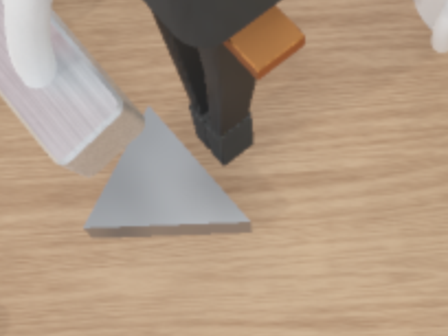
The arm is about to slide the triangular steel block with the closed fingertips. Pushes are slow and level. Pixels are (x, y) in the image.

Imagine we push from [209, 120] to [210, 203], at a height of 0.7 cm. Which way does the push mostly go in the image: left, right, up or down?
down

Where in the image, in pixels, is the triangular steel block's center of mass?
[163, 190]

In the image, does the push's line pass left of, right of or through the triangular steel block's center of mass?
Right of it

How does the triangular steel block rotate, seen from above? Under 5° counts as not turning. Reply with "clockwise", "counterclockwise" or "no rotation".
clockwise
